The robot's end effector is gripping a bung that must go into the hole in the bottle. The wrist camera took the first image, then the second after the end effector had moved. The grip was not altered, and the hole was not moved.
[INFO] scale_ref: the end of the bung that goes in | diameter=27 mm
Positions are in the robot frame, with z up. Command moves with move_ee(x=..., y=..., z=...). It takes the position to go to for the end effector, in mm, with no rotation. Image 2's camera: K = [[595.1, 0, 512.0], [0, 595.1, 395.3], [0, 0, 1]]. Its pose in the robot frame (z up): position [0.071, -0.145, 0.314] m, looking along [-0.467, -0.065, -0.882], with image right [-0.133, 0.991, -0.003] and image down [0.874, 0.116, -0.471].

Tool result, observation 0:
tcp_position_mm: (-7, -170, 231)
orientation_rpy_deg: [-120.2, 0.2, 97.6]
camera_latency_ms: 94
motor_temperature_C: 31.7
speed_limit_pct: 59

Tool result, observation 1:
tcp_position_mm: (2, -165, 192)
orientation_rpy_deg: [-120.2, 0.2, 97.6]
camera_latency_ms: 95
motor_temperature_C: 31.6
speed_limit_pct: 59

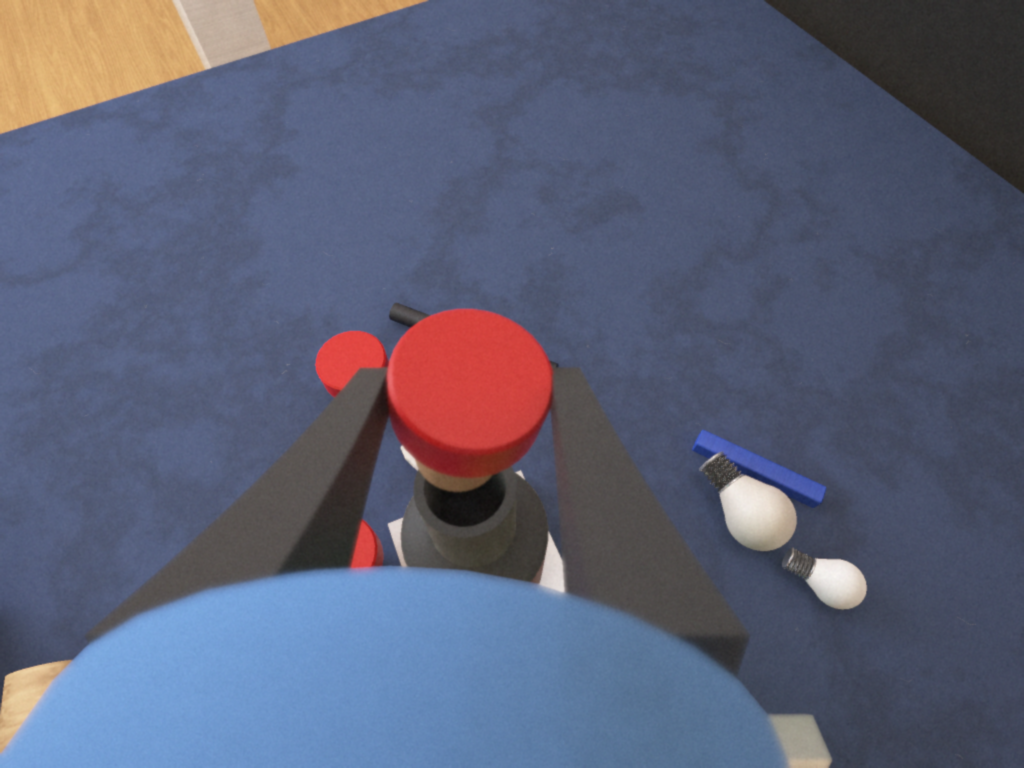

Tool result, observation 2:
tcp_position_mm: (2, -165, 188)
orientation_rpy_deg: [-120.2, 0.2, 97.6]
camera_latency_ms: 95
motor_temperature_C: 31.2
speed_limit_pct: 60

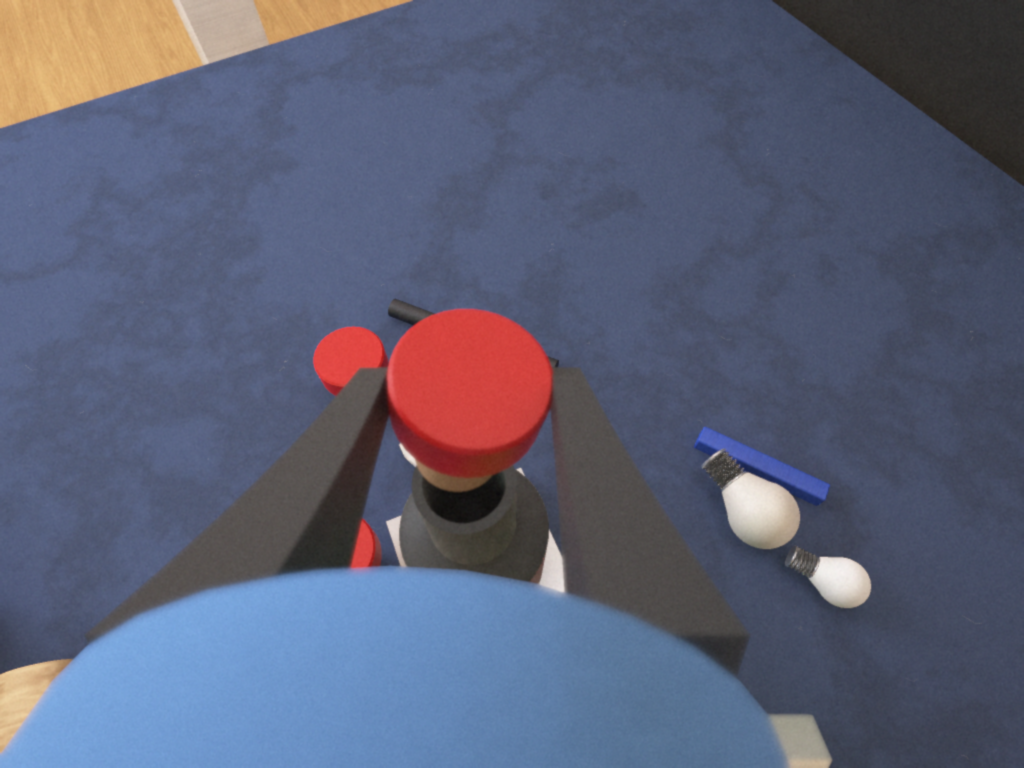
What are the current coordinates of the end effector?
(2, -165, 188)

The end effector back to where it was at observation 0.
move_ee(x=-7, y=-170, z=231)
